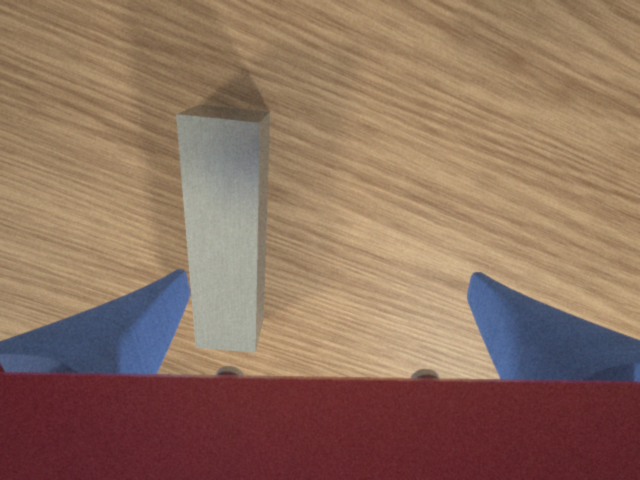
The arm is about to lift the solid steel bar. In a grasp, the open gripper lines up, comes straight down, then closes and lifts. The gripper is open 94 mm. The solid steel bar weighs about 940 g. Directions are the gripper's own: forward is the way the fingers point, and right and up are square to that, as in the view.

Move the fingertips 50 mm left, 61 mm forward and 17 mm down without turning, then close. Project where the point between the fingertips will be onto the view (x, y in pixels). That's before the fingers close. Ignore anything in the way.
[228, 241]

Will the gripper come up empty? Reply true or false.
false
